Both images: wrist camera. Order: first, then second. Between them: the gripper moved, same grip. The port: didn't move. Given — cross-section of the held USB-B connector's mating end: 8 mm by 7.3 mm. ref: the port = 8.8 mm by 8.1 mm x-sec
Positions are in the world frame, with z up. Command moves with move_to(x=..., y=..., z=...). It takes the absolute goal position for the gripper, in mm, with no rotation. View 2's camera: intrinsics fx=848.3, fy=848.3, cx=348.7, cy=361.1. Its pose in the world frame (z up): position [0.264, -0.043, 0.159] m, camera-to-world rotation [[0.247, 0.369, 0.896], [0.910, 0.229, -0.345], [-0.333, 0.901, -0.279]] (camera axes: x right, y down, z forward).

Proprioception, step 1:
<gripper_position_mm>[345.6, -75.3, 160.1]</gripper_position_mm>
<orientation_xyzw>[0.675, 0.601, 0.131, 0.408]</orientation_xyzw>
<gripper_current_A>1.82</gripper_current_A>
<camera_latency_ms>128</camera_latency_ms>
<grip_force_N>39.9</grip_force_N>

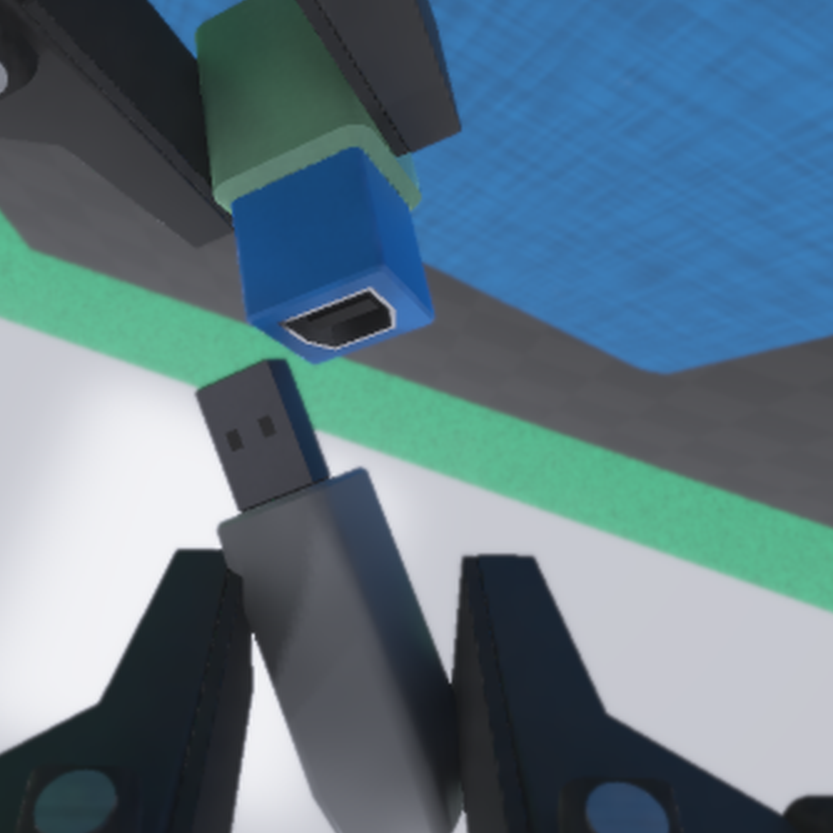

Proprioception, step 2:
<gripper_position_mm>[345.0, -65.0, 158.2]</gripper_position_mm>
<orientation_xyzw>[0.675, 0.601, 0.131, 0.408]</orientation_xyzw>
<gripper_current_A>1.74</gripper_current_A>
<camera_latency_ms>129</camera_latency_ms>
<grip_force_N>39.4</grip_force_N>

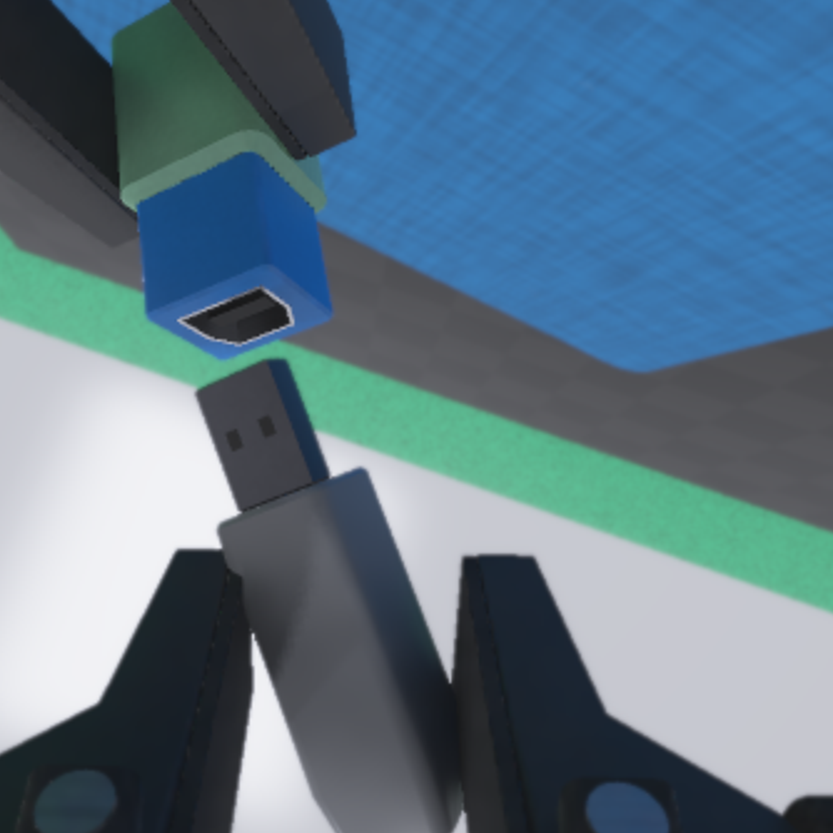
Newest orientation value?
[0.675, 0.601, 0.131, 0.408]
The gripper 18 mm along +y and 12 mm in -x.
move_to(x=333.0, y=-47.0, z=158.2)
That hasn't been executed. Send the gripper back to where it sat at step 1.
move_to(x=345.6, y=-75.3, z=160.1)
